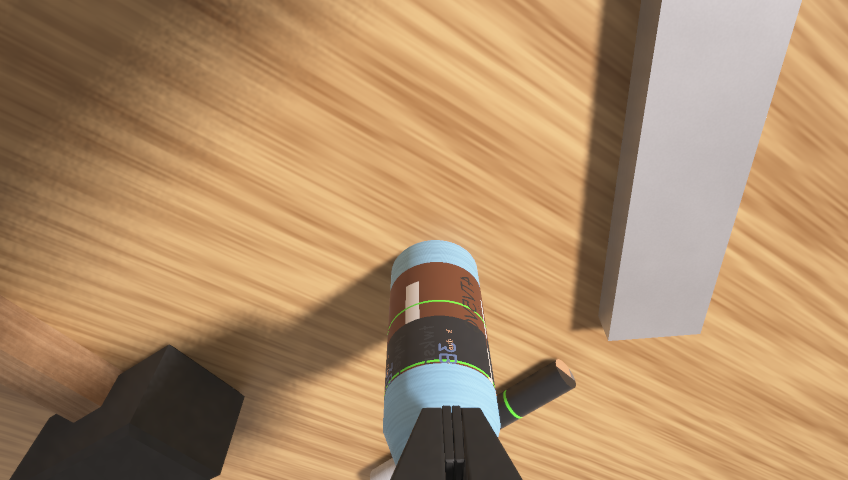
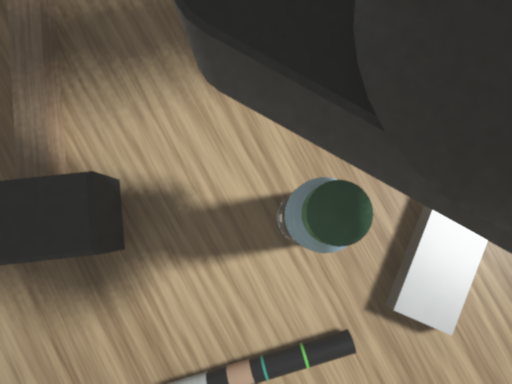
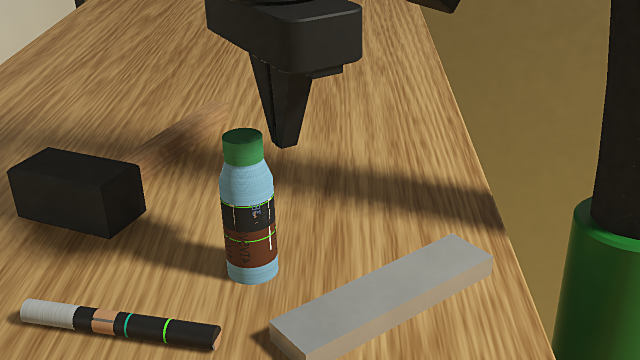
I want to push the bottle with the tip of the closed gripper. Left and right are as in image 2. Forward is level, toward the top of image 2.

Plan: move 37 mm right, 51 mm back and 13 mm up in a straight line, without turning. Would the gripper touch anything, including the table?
No.
